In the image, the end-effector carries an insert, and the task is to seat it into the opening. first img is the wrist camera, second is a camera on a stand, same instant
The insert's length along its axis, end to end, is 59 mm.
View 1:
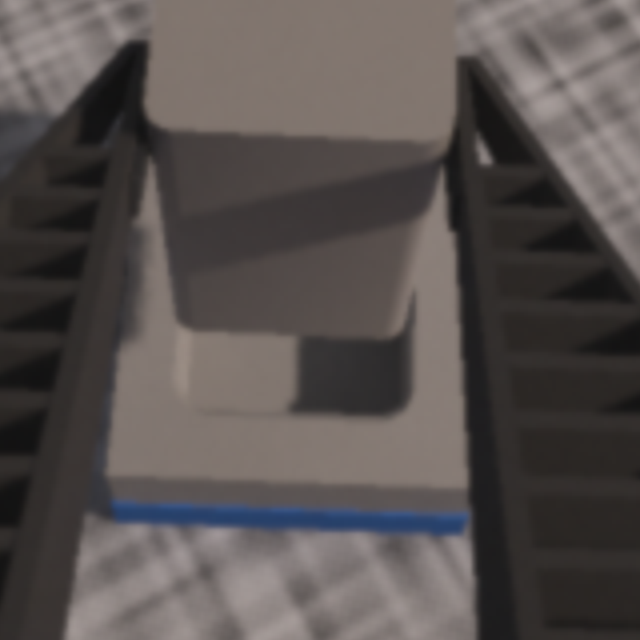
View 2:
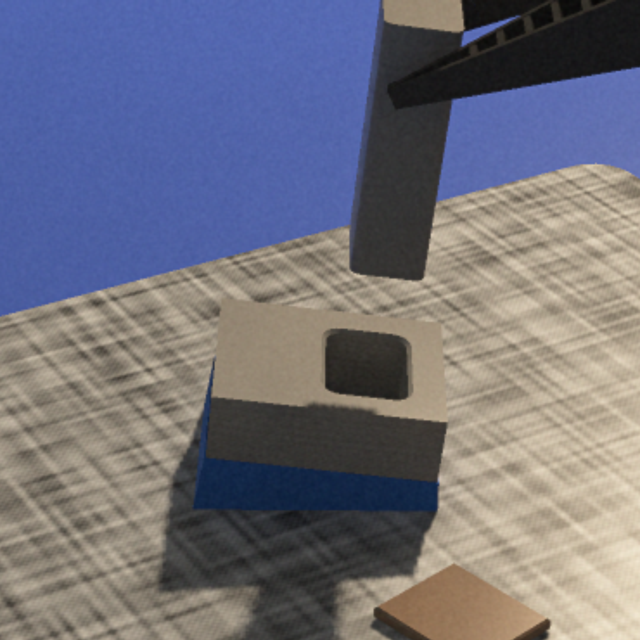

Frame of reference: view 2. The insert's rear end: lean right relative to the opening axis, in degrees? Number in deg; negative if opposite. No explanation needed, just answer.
0
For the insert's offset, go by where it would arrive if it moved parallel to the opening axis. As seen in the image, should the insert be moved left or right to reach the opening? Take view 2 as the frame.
Left
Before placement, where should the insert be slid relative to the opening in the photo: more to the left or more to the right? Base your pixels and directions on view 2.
It should be slid more to the left.
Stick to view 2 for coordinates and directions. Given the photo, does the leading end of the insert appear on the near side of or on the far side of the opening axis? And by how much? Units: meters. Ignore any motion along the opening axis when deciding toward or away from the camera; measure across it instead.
near side, 0.0010 m
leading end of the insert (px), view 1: (292, 263)
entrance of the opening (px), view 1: (296, 334)
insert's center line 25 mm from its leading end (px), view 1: (296, 185)
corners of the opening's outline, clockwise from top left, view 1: (191, 257), (408, 266), (406, 415), (178, 406)
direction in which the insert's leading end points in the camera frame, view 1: [-0.06, 0.51, 0.86]
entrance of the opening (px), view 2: (367, 363)
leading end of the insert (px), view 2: (386, 250)
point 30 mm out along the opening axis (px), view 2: (383, 251)
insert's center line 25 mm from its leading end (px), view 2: (401, 150)
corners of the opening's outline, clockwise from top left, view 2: (326, 328), (406, 337), (409, 399), (325, 390)
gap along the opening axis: 0.0309 m
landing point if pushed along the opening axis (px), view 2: (369, 365)
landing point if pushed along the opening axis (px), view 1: (288, 338)
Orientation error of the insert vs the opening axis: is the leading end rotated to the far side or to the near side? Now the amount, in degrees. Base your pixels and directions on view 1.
0°
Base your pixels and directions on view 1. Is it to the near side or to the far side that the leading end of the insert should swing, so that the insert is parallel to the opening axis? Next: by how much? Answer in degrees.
0°
